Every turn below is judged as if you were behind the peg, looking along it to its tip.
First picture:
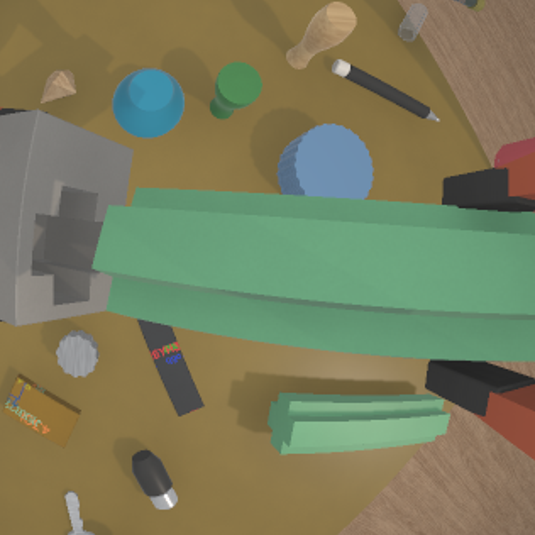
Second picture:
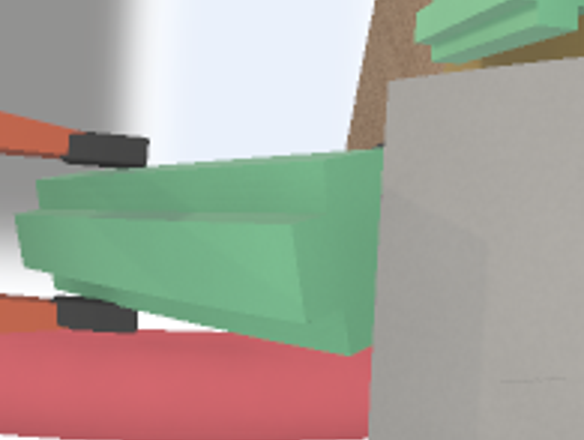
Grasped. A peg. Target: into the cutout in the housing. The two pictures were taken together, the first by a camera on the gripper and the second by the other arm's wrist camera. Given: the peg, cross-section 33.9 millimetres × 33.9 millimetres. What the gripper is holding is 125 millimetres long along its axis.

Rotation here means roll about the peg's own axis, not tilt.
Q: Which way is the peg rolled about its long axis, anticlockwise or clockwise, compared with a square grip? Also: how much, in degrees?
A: Clockwise, 15.8 deg
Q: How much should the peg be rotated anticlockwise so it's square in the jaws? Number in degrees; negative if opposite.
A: 15.8
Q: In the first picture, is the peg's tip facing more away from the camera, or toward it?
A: Away
